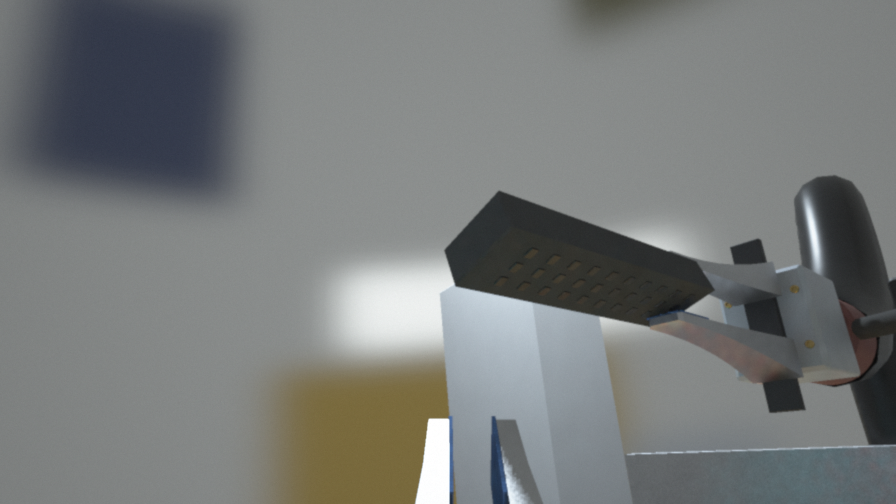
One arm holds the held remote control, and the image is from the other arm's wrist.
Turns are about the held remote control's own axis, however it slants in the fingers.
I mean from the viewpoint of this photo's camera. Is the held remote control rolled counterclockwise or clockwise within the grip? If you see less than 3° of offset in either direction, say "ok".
Counterclockwise
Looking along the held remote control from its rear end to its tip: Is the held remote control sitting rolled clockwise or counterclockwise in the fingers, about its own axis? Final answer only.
Clockwise
